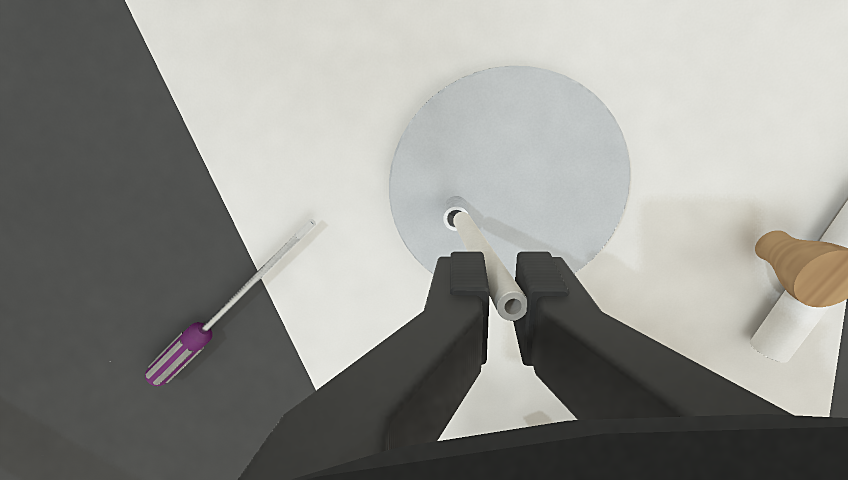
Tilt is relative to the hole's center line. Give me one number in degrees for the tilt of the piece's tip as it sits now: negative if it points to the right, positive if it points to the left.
+7°

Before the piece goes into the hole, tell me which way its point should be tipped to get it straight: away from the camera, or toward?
Toward

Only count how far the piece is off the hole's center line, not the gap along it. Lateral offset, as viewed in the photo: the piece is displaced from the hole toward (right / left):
Right

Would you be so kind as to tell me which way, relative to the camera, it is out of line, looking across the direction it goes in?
Toward the camera
